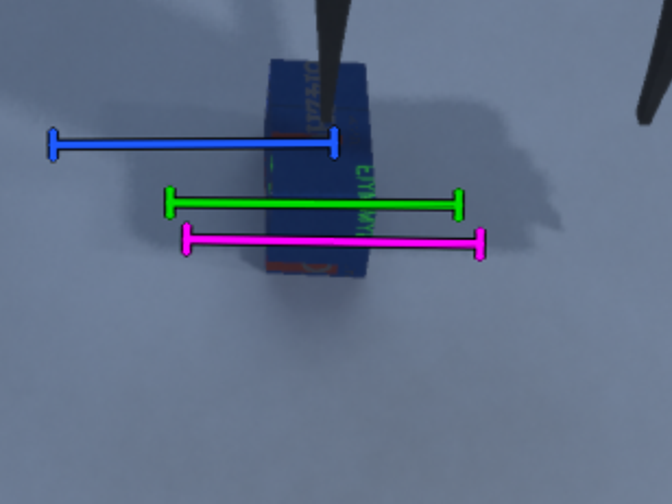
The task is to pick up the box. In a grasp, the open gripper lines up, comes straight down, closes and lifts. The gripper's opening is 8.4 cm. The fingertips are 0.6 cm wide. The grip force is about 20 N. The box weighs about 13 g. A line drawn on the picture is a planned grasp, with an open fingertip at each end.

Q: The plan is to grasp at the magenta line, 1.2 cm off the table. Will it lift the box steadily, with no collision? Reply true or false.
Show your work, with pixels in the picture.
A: Open fingertips: [186, 239] and [480, 244]
Way in: clear.
The fingers overlap it by 1.7 cm from their tips.
Width at the pads: 2.8 cm
Once gripped, the pads press on it head-on.
Weight: about 13 g
Center of mass: [316, 165], 2.9 cm horizontally from the middle of where it's gripped
The pads can hold that.
Answer: true
